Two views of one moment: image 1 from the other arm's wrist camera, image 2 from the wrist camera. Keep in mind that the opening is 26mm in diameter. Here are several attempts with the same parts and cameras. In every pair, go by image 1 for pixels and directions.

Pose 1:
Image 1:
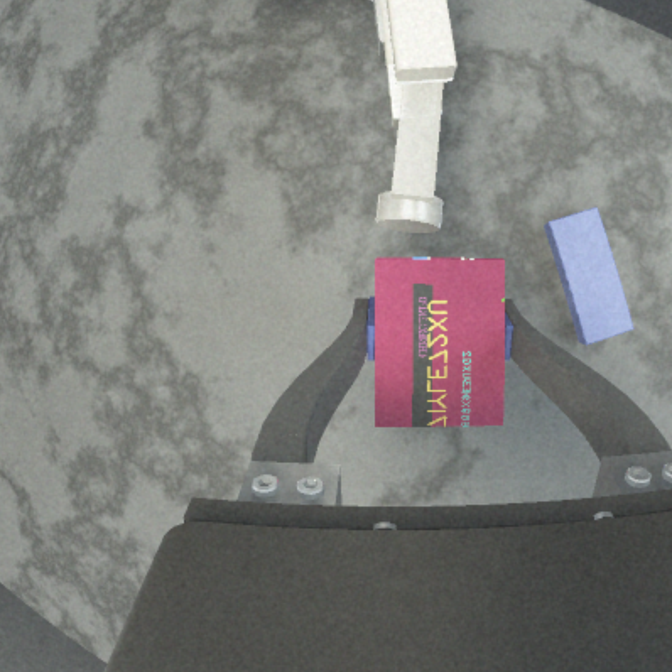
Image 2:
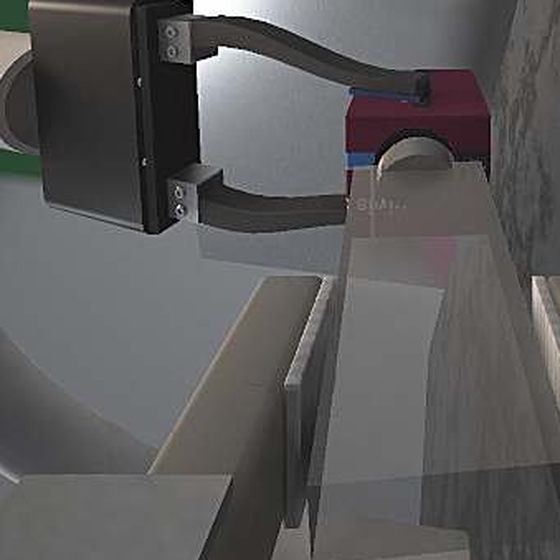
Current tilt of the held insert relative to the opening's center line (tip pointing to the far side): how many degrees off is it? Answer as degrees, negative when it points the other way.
-3
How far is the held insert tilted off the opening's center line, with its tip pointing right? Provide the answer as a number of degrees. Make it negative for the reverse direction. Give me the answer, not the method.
-6
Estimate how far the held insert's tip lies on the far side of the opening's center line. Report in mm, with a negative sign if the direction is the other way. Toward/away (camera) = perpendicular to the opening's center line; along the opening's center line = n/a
0.0
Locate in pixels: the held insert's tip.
(408, 226)
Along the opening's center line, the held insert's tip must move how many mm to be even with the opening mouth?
13.1 mm

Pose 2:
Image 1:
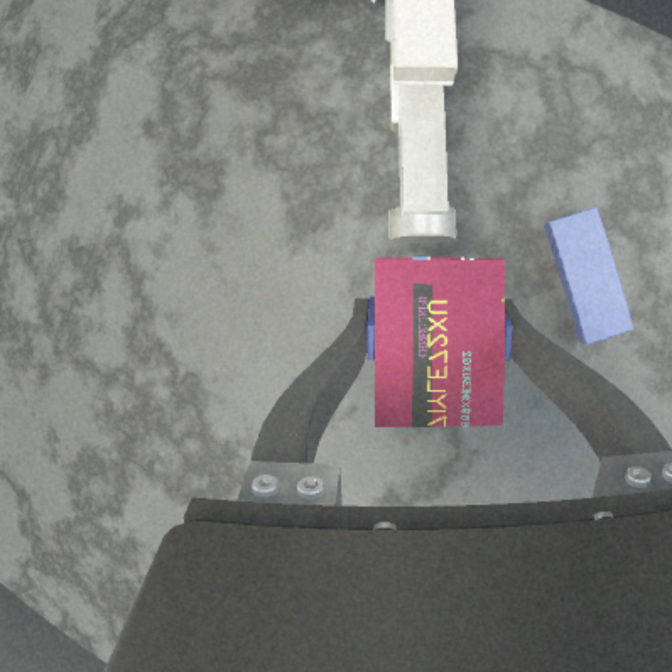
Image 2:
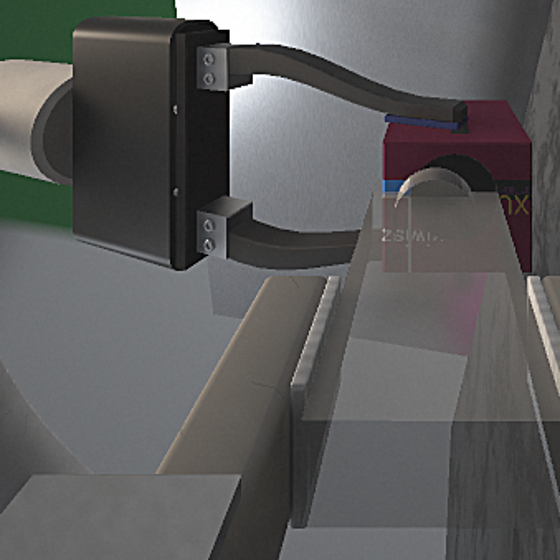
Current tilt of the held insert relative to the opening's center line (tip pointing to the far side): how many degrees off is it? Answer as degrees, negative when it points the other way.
0
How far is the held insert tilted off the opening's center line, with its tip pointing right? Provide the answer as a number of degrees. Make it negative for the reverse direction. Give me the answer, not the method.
+1
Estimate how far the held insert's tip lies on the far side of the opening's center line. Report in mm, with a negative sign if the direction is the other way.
-6.0
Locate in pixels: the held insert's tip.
(422, 239)
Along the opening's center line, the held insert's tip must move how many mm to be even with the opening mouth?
7.7 mm

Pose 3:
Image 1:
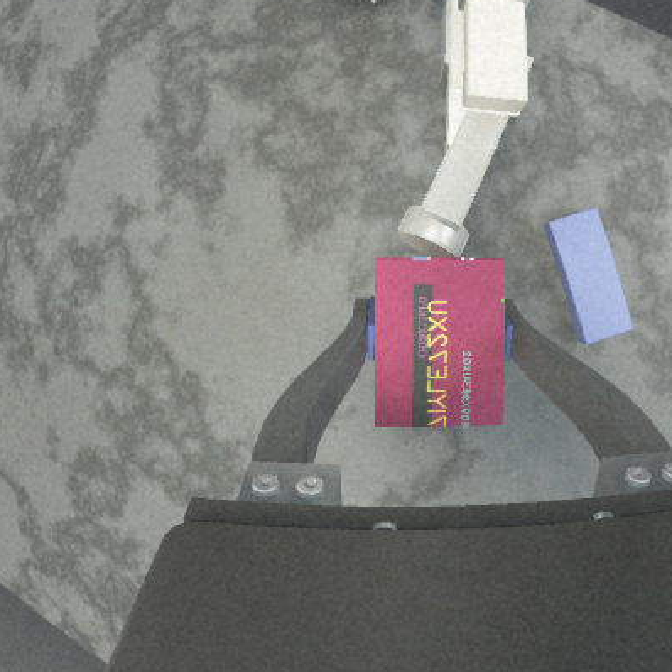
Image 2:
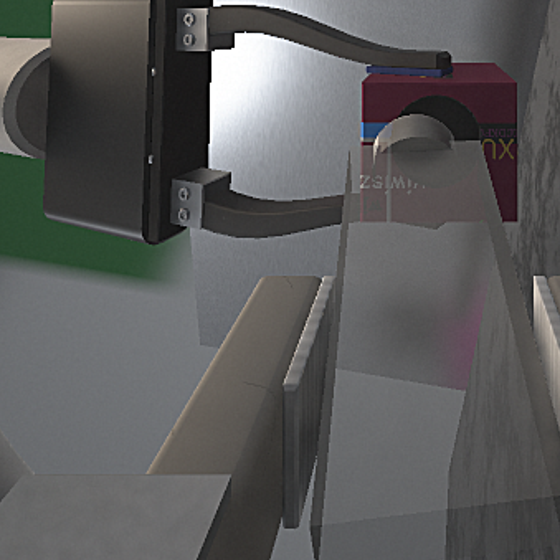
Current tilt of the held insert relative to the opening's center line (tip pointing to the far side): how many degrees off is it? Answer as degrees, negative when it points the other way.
-8
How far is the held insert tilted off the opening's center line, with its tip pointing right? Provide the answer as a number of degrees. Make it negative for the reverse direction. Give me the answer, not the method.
-24
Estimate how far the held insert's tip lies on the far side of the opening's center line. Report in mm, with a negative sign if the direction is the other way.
-6.2
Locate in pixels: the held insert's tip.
(426, 247)
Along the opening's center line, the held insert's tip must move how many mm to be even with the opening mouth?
4.8 mm

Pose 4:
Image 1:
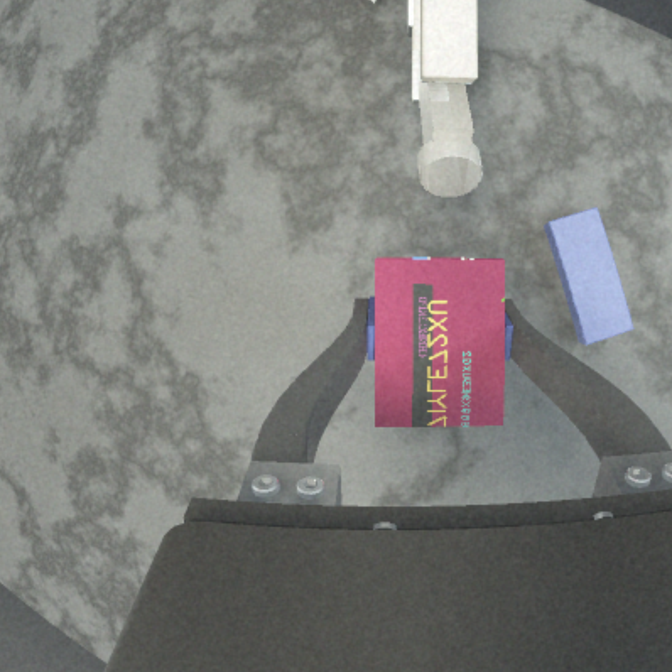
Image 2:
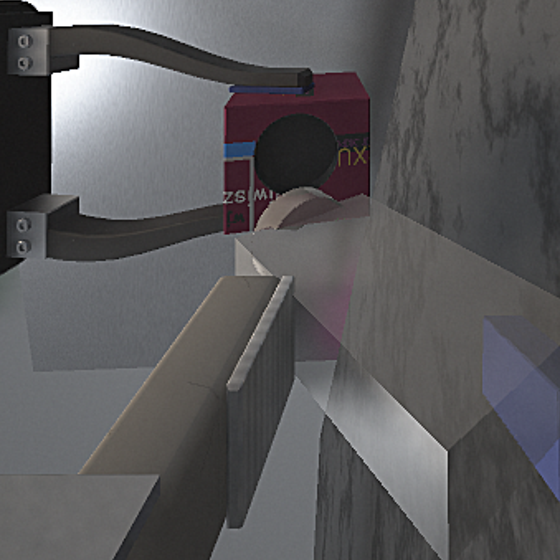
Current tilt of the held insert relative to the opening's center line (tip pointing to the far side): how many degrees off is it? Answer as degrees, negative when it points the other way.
-28
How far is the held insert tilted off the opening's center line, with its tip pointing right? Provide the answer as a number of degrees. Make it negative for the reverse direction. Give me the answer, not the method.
+4
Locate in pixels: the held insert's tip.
(451, 177)
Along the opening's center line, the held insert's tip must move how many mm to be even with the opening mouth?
30.7 mm

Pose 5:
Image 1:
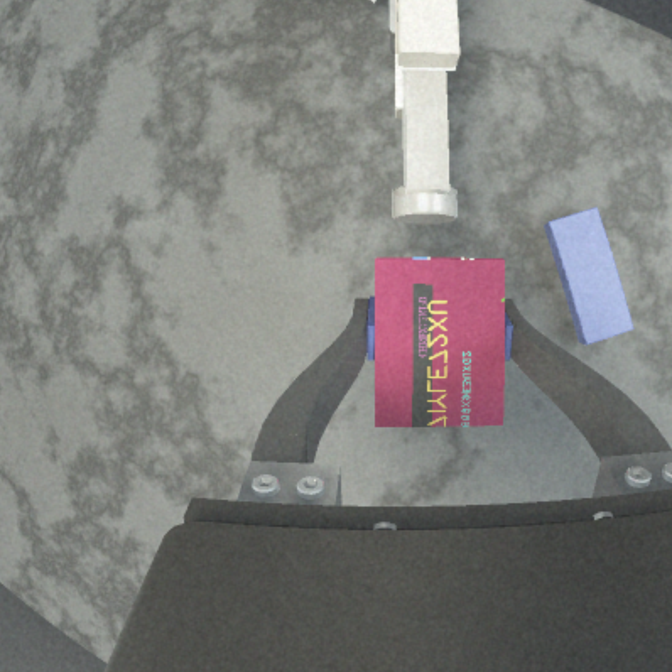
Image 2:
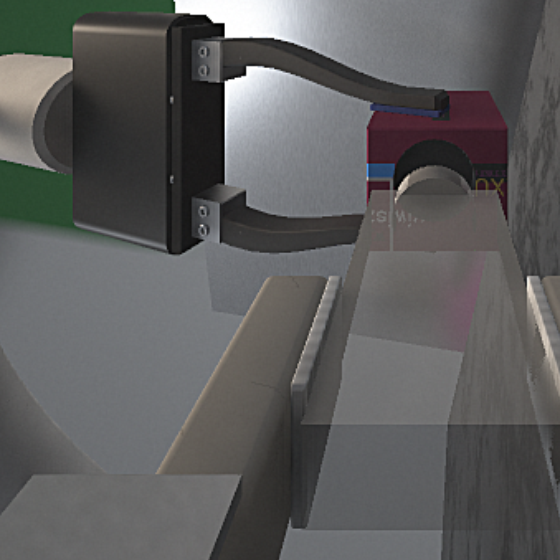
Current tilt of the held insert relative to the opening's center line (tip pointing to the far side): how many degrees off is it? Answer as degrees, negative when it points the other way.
0
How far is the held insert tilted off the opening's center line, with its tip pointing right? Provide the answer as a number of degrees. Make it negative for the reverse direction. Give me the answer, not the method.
0
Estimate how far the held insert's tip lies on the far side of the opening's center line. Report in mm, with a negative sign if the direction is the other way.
0.0
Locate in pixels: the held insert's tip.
(424, 219)
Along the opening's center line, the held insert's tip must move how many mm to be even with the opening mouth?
15.7 mm
